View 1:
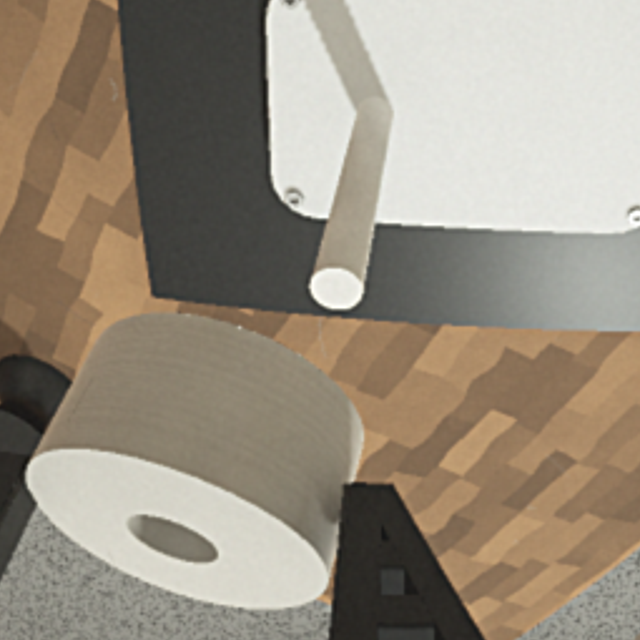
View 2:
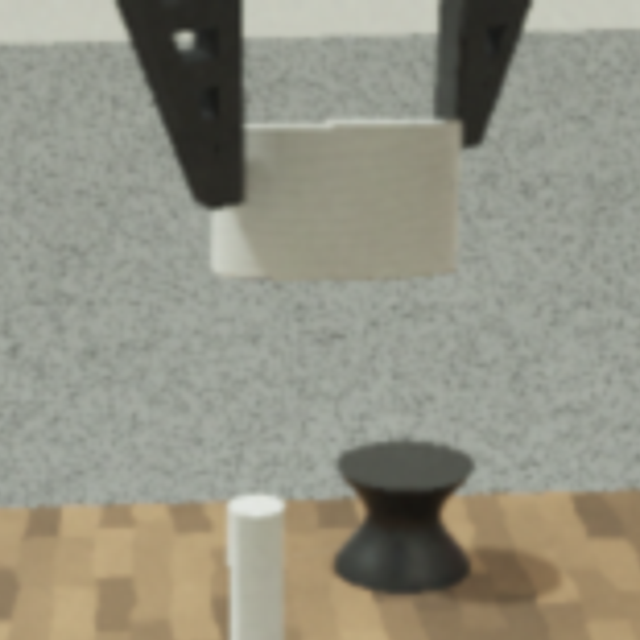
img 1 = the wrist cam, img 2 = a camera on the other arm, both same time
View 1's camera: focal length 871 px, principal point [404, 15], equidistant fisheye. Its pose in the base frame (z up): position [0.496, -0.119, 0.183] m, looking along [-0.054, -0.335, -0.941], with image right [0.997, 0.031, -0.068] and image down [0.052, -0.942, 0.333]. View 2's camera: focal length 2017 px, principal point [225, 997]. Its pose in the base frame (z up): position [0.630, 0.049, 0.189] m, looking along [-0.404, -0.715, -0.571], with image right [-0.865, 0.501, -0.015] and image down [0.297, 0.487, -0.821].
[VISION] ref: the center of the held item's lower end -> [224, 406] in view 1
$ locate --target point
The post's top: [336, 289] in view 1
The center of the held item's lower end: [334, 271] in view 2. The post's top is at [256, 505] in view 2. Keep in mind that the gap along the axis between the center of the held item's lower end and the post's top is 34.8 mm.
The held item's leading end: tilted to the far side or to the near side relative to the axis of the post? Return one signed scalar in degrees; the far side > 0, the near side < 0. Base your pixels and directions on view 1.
-11
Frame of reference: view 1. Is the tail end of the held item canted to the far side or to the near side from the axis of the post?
Far side
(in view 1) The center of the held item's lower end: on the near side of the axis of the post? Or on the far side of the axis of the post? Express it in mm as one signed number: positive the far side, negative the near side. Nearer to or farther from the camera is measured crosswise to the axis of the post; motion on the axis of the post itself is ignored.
-5.0
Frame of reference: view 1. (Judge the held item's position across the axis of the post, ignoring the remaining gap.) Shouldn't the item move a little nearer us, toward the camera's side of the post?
No
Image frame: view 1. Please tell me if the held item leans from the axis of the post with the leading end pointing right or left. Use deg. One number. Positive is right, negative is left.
+3
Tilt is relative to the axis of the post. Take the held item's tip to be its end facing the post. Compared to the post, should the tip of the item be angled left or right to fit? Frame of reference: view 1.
Left.
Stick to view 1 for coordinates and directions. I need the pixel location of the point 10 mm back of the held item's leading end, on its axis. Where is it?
[197, 474]
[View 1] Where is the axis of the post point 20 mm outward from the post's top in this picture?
[316, 376]
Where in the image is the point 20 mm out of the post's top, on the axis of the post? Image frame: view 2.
[255, 373]
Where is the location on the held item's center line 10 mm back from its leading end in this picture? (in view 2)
[335, 194]
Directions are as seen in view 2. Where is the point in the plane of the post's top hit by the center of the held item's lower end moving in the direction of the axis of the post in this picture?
[331, 509]
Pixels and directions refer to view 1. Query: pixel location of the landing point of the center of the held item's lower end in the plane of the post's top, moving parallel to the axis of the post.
[278, 245]
